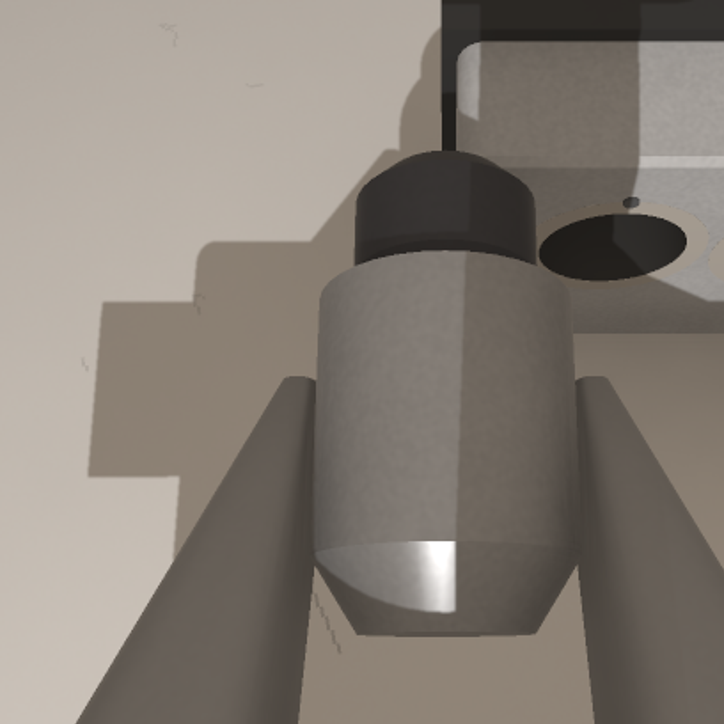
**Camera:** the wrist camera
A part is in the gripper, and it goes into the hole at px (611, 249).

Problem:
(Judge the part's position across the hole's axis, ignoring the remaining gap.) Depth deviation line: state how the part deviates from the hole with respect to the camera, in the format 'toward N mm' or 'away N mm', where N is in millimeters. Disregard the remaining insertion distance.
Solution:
toward 24.4 mm

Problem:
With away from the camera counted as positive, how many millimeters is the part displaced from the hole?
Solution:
-24.4 mm

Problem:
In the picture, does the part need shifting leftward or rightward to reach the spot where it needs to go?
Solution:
It needs shifting rightward.

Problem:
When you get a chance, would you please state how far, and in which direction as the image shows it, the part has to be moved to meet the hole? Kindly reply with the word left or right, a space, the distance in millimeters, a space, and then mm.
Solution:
right 19.3 mm
